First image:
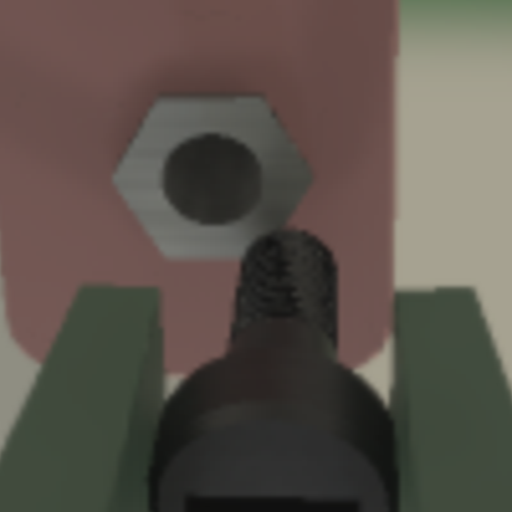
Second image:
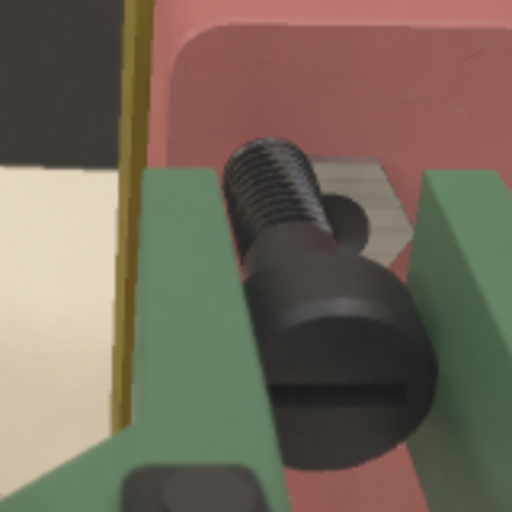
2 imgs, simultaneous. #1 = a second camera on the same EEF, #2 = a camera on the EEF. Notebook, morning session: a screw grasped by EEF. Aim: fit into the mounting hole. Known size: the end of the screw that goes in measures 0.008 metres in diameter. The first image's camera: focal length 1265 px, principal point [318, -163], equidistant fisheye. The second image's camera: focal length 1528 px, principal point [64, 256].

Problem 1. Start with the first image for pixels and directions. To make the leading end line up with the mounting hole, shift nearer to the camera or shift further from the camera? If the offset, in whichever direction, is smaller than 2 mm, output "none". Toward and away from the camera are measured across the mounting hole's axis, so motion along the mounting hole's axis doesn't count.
Nearer
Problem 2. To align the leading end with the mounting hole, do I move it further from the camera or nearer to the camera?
Nearer
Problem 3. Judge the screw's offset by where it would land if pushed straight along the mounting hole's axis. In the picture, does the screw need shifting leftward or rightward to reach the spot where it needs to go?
It needs shifting leftward.
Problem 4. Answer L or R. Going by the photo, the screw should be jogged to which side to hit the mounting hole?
L
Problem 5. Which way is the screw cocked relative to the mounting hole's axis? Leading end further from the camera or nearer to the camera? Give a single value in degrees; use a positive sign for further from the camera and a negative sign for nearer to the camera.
-0.3
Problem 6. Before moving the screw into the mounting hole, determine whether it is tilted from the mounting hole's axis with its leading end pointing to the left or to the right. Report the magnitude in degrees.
Right, 2.4°
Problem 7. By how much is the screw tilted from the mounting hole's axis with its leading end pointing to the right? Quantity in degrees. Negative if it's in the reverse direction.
2.4
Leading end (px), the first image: [288, 268]
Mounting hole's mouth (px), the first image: [212, 180]
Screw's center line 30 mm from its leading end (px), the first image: [272, 501]
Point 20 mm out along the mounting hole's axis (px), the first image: [198, 304]
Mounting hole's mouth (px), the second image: [324, 233]
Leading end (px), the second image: [266, 175]
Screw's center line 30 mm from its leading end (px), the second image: [329, 388]
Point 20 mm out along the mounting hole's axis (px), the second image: [358, 366]
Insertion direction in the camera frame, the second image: [0.01, -0.54, 0.84]
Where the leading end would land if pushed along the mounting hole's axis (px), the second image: [263, 163]
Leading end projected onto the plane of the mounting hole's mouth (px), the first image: [288, 256]
